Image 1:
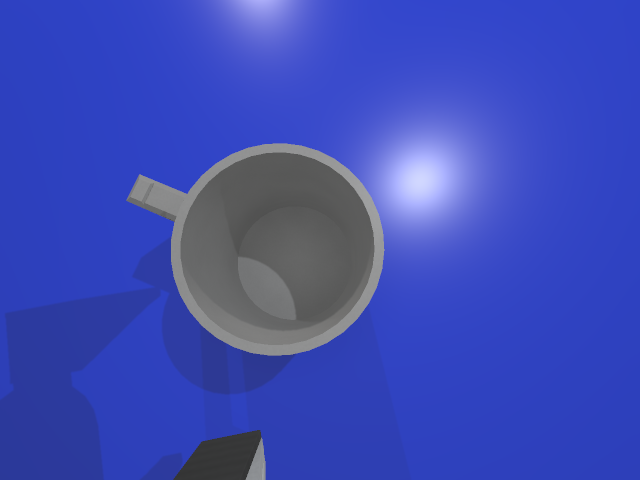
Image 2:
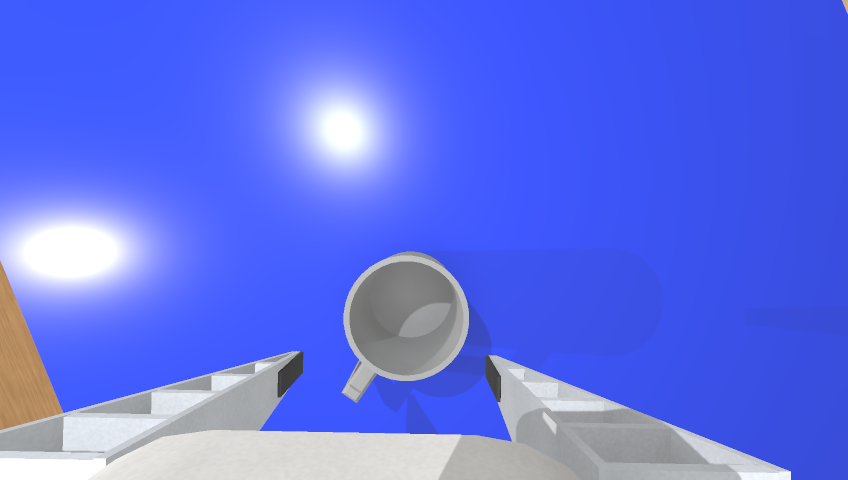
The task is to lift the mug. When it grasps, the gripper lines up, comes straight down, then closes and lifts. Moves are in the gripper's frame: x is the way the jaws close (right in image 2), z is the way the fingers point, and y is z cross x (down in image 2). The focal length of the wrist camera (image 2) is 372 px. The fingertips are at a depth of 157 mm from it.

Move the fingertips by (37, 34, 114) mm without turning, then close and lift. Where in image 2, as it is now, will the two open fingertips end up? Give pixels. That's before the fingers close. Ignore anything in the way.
(402, 359) and (508, 361)

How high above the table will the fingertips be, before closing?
49 mm

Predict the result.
A finger hits the mug on the way in.

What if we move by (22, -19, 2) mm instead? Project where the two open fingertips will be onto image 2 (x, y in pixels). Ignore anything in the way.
(356, 316) and (536, 320)

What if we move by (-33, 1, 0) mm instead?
(225, 363) and (407, 367)

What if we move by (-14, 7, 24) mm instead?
(290, 359) and (448, 363)

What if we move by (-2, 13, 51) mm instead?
(328, 355) and (466, 358)

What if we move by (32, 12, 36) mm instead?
(386, 364) and (534, 368)

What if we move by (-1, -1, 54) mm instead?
(332, 329) and (467, 332)

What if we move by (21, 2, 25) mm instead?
(361, 350) and (518, 353)

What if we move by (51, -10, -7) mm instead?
(425, 344) and (615, 348)
